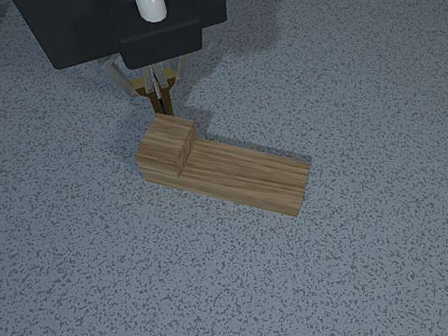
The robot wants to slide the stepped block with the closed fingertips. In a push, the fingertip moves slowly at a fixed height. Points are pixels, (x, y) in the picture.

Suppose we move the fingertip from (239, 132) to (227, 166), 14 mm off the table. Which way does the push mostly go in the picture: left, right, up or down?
down

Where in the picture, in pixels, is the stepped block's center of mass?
(212, 165)

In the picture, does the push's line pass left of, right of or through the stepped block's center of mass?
Right of it

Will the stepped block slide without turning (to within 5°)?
No
